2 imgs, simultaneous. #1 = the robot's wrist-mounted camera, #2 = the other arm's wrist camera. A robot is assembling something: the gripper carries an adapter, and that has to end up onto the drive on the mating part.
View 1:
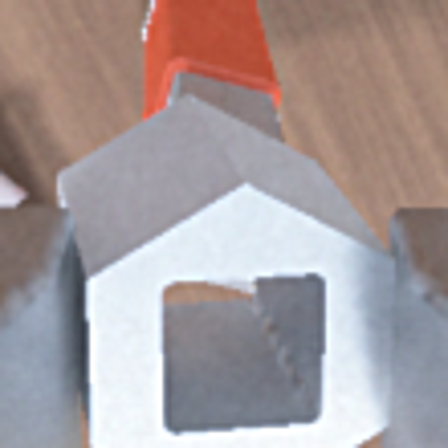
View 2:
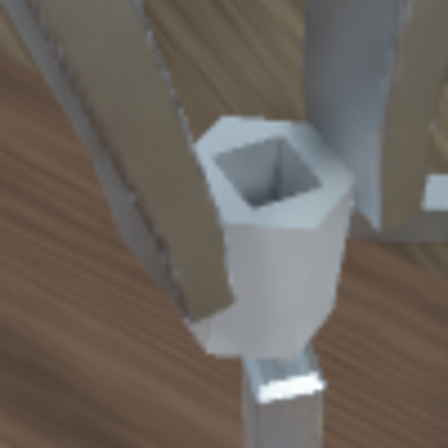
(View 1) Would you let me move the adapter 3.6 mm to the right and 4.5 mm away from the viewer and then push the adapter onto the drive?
No. Tilt the adapter's rear end 8 deg to the left, pivoting on its leading end. Roll it 16 deg clockwise, as seen from its rear end. Then make that move, and push it straight on.

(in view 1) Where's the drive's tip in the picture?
(224, 233)

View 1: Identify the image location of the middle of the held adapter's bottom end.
(188, 238)

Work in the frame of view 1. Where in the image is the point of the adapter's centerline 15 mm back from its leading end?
(215, 294)

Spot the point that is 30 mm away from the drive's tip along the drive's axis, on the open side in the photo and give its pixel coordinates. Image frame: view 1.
(239, 353)

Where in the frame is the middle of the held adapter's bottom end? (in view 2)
(250, 305)

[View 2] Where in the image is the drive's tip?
(282, 360)

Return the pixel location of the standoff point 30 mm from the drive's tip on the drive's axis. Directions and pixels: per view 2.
(283, 241)

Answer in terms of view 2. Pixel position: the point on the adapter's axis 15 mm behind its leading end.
(258, 238)

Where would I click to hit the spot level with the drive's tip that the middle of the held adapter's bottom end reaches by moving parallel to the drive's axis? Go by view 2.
(251, 353)

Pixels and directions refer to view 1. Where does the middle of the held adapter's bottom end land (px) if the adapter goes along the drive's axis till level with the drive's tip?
(185, 195)
